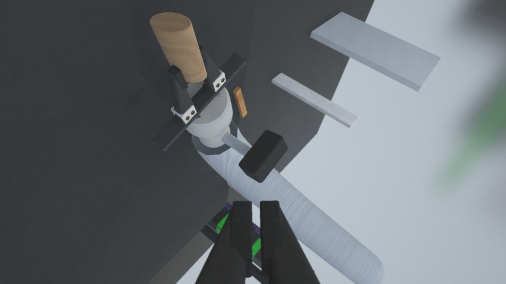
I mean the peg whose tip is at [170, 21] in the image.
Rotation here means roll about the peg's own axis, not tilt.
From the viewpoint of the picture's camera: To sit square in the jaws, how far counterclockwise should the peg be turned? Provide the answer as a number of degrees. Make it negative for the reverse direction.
-27
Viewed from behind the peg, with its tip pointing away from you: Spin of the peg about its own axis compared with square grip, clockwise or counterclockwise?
Clockwise
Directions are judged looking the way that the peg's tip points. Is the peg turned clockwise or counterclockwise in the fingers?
Clockwise
